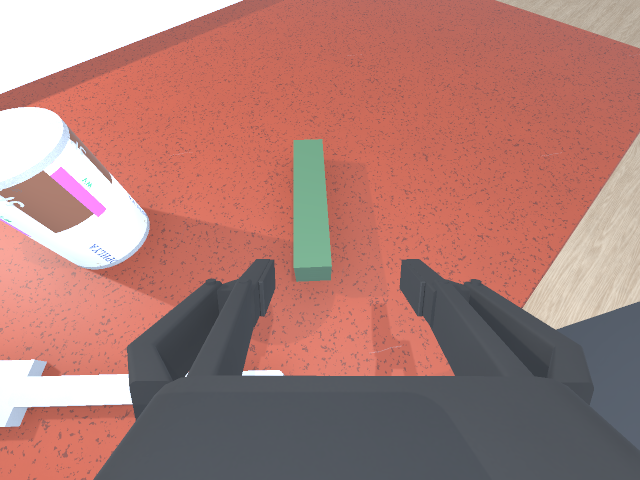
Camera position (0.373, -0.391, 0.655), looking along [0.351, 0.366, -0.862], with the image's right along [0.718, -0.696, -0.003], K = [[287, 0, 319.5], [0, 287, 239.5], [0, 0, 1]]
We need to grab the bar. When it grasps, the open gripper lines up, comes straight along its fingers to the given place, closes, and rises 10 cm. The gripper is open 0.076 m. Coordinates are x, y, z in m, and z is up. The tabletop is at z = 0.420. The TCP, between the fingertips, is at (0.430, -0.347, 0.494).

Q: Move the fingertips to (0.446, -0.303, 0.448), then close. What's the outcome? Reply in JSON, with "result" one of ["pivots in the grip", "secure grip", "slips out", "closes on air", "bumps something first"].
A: {"result": "secure grip"}
